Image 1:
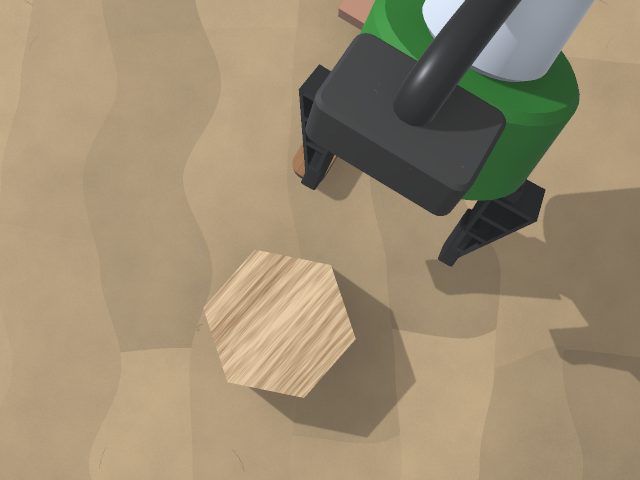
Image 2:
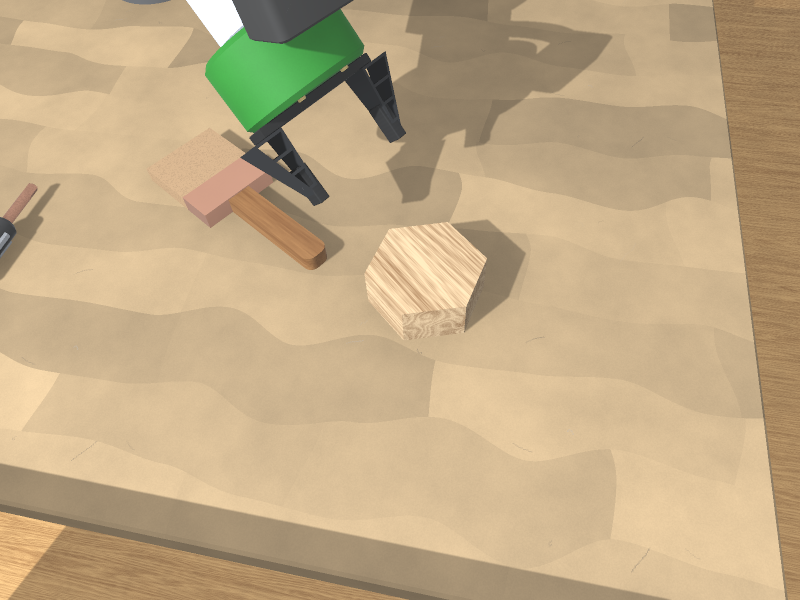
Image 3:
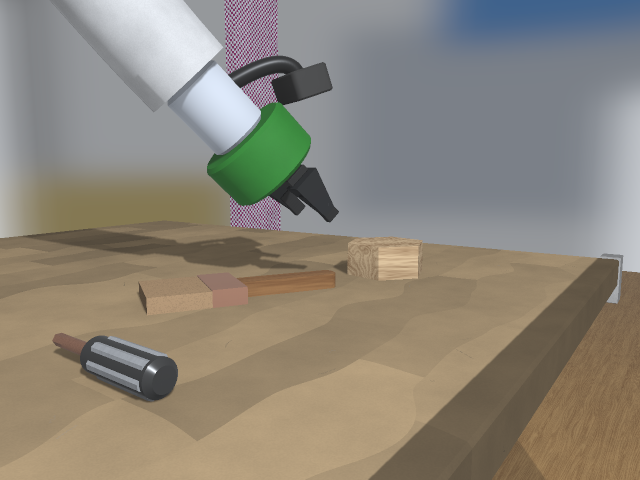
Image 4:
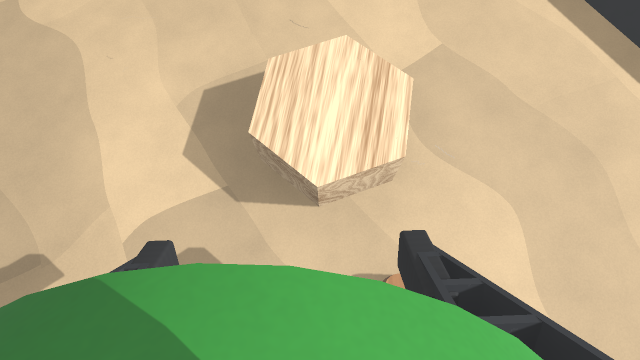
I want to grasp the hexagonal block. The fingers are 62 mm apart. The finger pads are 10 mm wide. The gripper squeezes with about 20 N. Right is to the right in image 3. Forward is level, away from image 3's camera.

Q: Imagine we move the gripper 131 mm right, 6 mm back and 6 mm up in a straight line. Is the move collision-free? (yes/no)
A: yes
